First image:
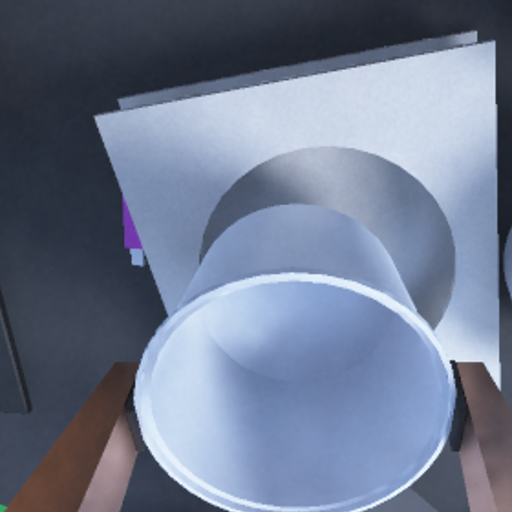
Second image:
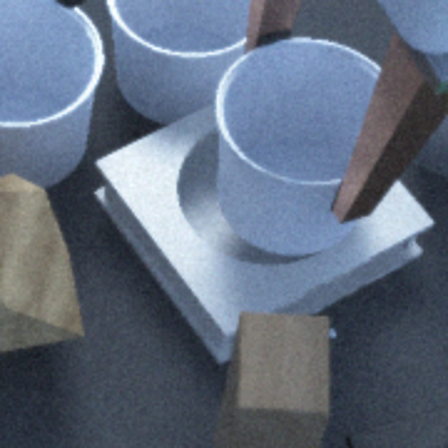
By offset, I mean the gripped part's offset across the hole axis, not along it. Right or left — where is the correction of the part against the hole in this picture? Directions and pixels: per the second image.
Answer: Left

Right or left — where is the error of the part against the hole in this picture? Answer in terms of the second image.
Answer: Right

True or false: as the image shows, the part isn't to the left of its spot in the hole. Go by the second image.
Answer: True

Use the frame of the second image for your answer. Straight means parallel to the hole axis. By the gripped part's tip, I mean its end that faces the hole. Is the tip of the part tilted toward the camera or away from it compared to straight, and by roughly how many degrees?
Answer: Toward the camera, 2°

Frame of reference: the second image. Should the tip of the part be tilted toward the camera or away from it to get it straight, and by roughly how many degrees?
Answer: Away from the camera, 2°

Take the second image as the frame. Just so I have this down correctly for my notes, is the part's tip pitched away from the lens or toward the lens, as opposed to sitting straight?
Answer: Toward

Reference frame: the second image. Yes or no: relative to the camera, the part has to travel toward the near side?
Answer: No

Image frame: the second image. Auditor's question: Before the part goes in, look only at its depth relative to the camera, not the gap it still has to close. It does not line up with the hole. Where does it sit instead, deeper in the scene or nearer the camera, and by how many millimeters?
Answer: Nearer the camera, 3 mm

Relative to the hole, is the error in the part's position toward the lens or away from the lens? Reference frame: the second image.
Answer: Toward the lens
